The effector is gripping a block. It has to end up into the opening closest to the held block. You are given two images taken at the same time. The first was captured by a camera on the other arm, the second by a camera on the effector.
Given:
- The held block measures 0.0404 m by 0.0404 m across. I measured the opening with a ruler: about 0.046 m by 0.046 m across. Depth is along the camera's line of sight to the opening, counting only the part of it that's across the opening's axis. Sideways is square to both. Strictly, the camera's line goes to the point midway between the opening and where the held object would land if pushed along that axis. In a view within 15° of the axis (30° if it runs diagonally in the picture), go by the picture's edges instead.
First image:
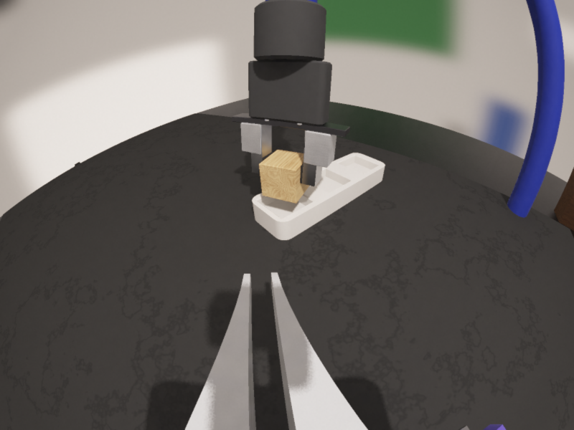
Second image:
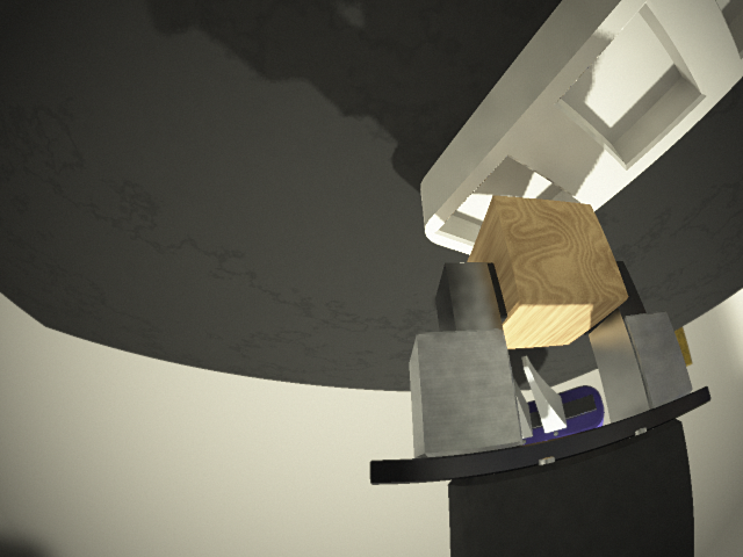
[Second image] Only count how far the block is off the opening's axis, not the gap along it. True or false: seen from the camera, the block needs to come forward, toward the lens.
False
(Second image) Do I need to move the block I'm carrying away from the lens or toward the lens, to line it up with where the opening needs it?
I need to move it away from the lens.
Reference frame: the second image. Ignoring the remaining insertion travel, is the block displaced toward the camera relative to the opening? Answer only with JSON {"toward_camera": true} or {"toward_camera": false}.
{"toward_camera": true}
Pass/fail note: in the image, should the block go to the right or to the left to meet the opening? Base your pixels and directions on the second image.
To the left
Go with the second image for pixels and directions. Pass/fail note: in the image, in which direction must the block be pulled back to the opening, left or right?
Left
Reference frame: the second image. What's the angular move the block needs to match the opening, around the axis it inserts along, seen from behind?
25 degrees clockwise
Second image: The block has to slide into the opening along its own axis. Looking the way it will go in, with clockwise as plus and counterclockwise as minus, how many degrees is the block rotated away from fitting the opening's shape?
-25°
